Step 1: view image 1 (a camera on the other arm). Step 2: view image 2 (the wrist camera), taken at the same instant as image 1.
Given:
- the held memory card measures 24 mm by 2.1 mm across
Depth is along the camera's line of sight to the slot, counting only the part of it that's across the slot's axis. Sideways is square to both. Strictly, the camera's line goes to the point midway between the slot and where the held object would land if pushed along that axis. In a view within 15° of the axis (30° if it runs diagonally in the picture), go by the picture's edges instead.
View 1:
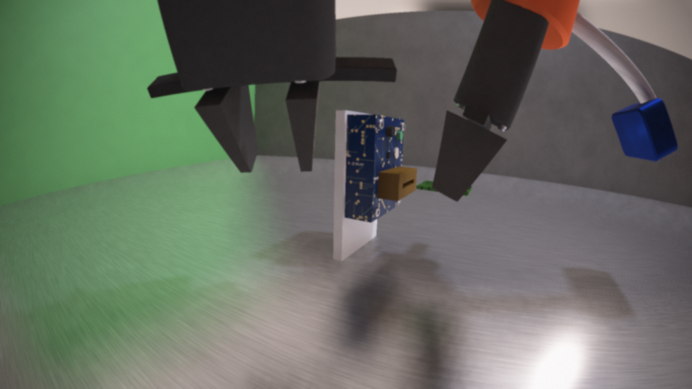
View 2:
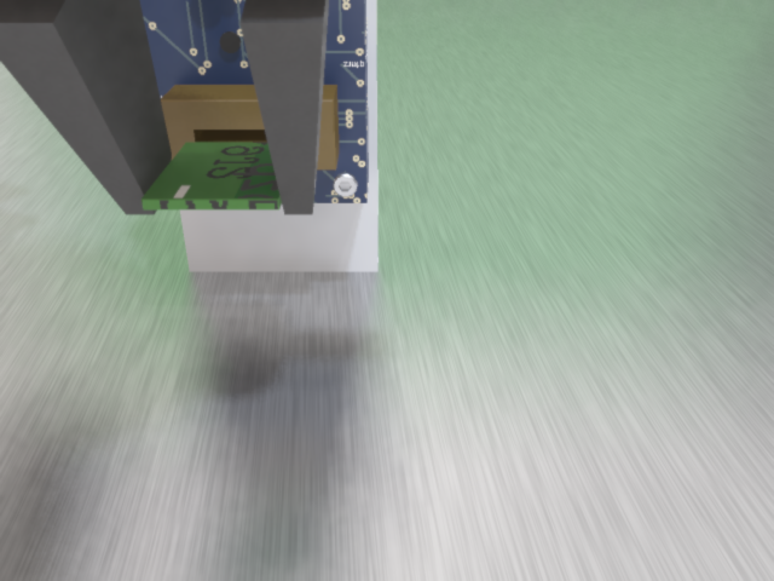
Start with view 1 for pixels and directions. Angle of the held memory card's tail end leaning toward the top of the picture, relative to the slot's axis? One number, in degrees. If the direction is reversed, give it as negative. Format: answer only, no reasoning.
0.2
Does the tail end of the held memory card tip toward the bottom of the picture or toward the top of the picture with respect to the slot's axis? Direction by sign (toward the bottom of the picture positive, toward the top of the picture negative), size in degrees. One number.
-0.2
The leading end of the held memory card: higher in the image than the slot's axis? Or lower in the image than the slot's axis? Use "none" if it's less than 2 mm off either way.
none
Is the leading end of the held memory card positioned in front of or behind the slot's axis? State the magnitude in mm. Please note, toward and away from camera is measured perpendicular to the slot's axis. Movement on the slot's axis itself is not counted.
0 mm
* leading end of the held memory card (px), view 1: (421,184)
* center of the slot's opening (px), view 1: (408,183)
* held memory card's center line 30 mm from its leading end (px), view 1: (466,190)
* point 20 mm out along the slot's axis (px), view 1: (438,187)
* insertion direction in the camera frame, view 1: [-0.86, -0.14, 0.48]
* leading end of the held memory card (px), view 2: (242,146)
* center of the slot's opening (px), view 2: (249,136)
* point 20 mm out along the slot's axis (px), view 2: (233,167)
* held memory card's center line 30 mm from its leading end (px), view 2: (212,200)
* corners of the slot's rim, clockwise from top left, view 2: (193,129), (305,129), (305,143), (195,143)
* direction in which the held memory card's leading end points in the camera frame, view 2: [0.00, -0.49, 0.87]
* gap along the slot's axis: 9 mm
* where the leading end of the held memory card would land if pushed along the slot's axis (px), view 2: (249,134)
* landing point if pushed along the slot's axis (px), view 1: (408,182)
